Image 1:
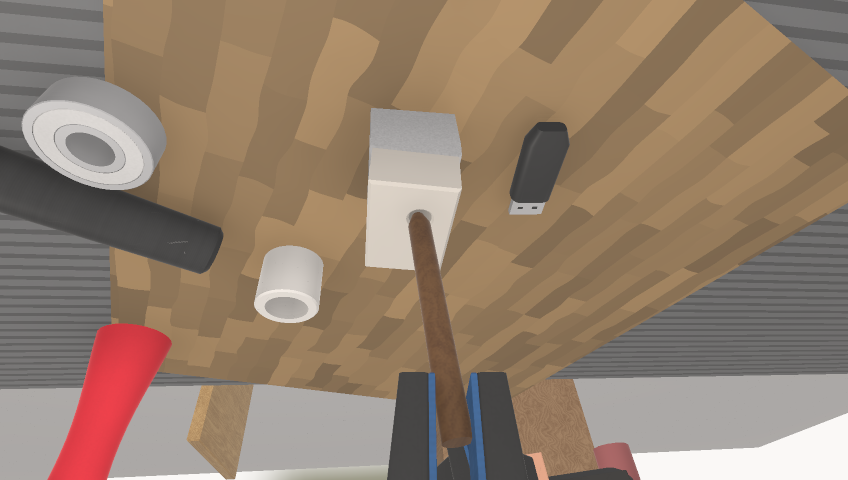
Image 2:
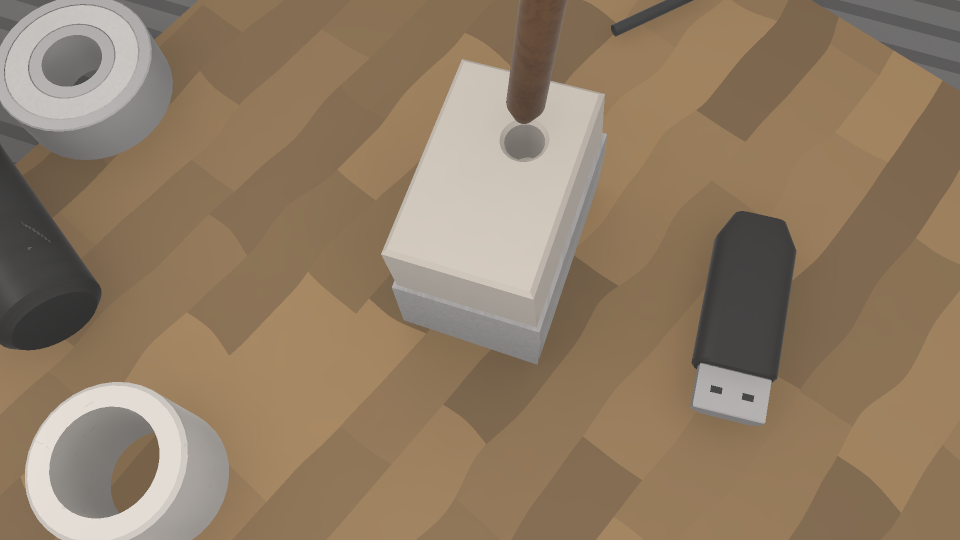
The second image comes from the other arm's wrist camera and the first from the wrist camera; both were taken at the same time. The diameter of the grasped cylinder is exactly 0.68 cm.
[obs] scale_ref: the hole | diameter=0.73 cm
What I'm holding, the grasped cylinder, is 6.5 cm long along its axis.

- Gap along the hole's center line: 2 mm
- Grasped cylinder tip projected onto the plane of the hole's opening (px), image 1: (417, 210)
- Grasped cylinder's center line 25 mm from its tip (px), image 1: (429, 282)
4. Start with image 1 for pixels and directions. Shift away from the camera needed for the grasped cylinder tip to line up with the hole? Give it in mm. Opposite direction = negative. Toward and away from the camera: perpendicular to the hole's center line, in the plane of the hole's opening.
4
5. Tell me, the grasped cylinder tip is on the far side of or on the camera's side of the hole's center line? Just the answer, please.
Camera's side
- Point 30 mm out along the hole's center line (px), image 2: (514, 36)
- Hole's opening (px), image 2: (524, 139)
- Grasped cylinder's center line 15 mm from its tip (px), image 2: (531, 66)
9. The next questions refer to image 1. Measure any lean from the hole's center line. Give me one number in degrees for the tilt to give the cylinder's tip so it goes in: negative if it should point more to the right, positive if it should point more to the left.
-7.8°
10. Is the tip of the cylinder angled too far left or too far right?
Too far left
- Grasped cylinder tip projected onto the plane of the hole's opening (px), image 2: (524, 121)
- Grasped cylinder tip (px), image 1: (417, 216)
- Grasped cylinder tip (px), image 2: (523, 114)
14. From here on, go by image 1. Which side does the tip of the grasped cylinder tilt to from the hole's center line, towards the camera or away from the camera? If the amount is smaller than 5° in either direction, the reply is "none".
none
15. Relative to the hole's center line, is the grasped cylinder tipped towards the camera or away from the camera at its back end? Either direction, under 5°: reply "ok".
ok
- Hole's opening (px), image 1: (420, 219)
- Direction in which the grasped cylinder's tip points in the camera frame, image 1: [-0.14, -0.74, 0.66]
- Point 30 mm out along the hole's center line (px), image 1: (419, 299)
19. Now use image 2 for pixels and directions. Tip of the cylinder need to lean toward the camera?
Yes
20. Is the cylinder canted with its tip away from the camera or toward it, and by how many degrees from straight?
Tip away from the camera, 1.7°
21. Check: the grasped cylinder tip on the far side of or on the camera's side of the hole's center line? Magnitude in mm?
4 mm to the far side
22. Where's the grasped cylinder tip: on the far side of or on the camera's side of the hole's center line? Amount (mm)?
4 mm to the far side
